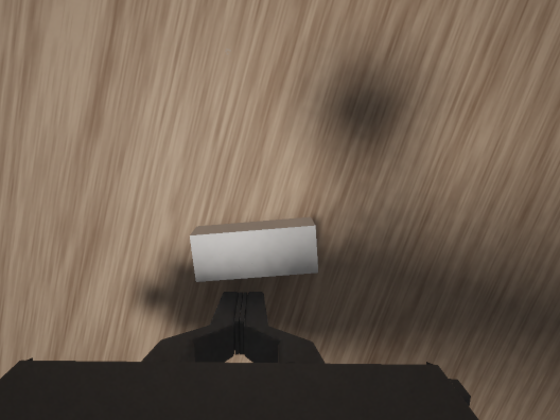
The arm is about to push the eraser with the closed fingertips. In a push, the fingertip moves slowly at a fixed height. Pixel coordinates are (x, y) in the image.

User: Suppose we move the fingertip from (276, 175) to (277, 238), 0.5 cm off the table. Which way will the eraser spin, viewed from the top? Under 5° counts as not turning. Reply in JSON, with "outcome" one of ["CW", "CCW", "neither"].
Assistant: {"outcome": "CW"}

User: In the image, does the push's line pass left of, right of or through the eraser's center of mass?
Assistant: Right of it

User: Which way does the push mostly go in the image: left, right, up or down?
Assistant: down
